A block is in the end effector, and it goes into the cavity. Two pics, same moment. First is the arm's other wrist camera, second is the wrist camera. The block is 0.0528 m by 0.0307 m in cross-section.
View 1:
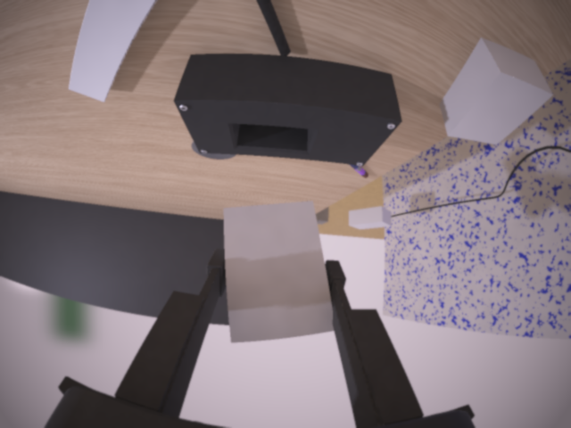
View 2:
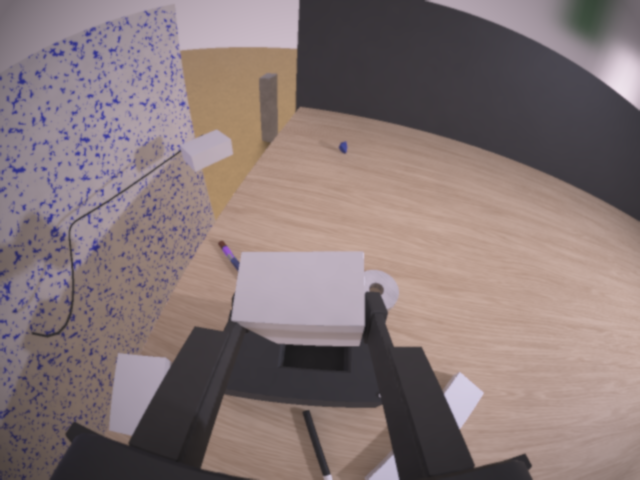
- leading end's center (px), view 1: (268, 215)
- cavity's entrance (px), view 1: (272, 139)
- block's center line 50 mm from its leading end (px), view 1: (277, 294)
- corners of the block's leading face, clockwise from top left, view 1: (223, 208), (312, 200), (306, 222), (230, 228)
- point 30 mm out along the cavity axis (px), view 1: (269, 179)
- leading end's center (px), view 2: (318, 322)
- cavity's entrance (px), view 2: (315, 349)
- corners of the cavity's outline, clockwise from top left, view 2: (284, 329), (349, 334), (348, 370), (280, 365)
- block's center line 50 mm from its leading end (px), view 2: (306, 302)
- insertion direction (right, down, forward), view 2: [-0.06, 0.65, 0.76]
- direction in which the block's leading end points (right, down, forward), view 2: [0.11, 0.46, 0.88]
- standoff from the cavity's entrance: 54.2 mm
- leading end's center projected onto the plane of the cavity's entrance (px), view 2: (314, 348)
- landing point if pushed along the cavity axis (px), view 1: (274, 141)
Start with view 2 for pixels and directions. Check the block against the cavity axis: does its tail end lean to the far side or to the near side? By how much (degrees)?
near side, 14°
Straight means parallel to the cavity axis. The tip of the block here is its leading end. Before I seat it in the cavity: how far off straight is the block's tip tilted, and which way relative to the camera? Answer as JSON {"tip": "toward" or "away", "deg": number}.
{"tip": "away", "deg": 14}
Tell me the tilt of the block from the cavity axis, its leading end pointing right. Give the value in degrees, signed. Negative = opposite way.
8
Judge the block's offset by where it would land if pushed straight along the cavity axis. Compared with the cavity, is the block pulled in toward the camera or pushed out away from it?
Pushed out
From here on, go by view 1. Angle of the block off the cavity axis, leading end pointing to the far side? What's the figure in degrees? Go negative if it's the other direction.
14
